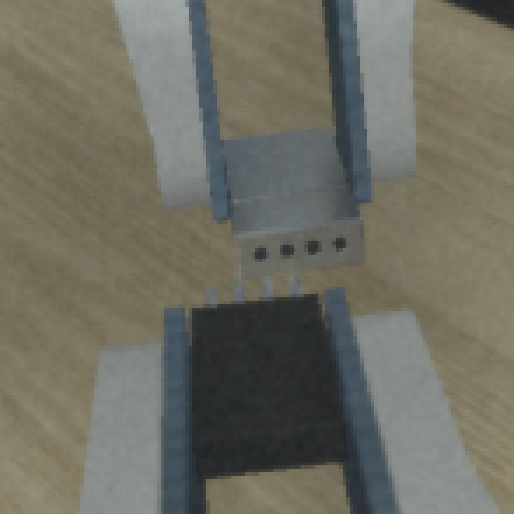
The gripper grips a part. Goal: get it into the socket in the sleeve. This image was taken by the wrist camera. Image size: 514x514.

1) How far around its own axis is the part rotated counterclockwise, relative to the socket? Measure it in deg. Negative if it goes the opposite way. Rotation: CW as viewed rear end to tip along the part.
0.0
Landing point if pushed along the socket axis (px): (247, 251)
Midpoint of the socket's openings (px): (300, 250)
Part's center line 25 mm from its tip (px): (269, 433)
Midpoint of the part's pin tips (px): (252, 284)

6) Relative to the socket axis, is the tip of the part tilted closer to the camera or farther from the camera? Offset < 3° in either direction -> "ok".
ok

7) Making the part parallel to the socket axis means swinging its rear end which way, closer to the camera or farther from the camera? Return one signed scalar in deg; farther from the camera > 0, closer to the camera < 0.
1.9
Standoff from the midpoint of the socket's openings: 6.9 mm
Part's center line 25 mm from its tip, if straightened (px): (276, 442)

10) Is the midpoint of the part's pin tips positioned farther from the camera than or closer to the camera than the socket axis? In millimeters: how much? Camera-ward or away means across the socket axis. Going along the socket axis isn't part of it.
Closer, 1.0 mm
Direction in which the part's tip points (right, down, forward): [-0.07, -0.25, 0.97]
